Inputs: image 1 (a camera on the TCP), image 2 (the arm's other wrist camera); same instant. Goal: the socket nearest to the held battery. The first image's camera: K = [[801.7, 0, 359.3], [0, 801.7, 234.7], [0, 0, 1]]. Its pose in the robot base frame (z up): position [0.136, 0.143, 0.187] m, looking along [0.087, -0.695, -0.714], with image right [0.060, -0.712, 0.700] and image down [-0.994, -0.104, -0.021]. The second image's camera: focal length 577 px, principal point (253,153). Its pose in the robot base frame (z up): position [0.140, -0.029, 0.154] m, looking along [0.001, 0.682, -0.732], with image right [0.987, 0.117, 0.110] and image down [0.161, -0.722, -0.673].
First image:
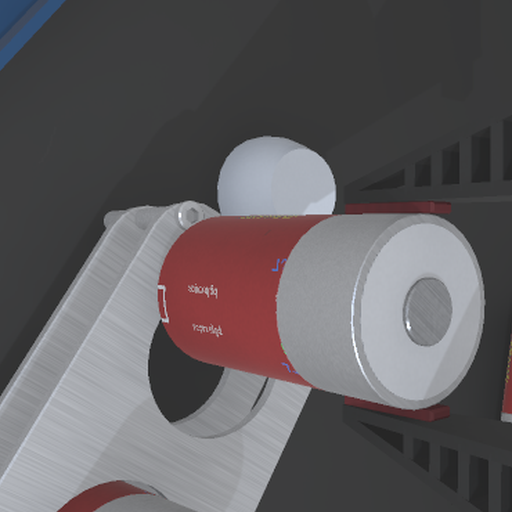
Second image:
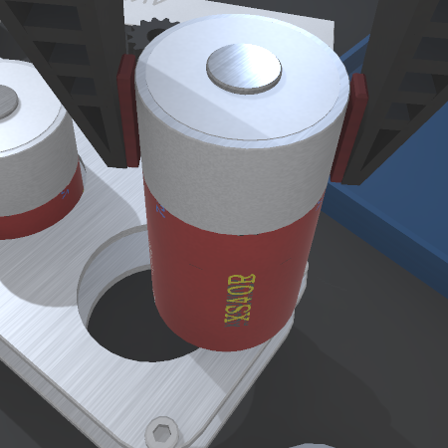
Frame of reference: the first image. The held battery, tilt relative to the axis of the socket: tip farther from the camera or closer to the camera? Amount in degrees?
farther, 1 degree

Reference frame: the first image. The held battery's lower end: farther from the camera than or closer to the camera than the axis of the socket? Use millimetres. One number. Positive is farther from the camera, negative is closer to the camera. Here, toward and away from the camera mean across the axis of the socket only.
-2.9

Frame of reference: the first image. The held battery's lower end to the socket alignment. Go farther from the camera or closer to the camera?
farther

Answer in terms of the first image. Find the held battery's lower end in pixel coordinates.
(223,289)

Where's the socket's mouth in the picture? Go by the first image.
(218,358)

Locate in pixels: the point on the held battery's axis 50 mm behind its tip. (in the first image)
(379,306)

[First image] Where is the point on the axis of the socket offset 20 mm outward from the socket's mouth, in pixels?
(273,367)

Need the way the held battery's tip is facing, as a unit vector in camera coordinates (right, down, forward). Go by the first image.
[-0.68, -0.01, 0.73]

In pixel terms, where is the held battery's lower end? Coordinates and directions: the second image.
(226,283)

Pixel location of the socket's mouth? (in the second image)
(156,286)

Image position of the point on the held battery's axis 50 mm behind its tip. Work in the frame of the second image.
(239,124)

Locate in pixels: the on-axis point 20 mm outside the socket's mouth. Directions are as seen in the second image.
(155,237)

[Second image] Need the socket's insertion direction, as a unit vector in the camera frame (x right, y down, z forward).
[-0.11, 0.67, 0.73]

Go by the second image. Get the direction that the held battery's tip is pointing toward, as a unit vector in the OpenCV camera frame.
[-0.08, 0.69, 0.72]

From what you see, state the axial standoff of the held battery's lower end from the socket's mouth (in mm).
2.8 mm

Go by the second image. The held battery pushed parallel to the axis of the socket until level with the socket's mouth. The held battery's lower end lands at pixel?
(225,289)

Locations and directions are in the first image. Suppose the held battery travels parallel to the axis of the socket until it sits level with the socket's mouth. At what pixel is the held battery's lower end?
(216,289)

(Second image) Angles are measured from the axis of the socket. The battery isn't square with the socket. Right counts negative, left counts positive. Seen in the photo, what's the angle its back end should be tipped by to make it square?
-2°

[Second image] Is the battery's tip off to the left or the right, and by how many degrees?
The right, 2°
